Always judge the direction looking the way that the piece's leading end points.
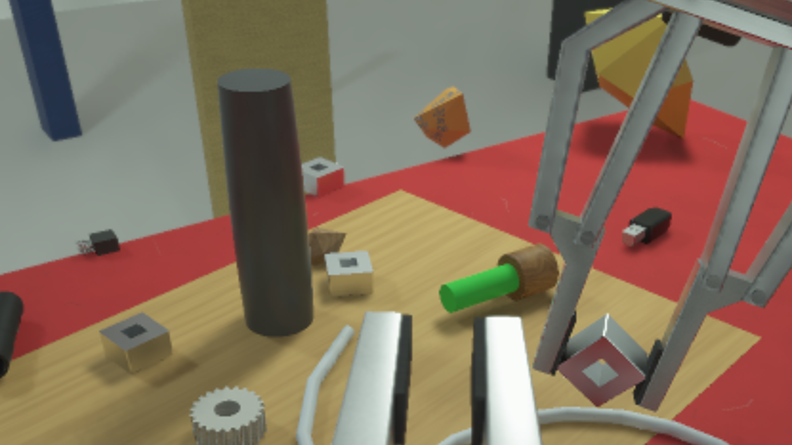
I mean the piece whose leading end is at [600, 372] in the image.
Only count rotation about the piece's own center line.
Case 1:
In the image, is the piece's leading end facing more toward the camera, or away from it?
Toward
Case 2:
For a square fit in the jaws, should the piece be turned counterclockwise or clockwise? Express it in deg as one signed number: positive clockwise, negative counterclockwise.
29
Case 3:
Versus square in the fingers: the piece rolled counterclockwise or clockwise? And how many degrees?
Counterclockwise, 29 deg
